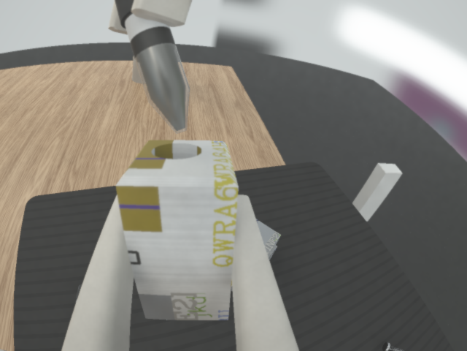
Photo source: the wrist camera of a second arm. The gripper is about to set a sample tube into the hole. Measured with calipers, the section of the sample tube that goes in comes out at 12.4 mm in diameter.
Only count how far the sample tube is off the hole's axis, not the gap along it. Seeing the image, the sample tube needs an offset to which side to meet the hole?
The left
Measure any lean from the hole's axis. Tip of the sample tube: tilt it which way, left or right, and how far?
18.8° to the left
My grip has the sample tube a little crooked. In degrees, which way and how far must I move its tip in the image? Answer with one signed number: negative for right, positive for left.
18.8°
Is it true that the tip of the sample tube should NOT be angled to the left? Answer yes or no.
no
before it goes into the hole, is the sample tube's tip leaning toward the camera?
yes
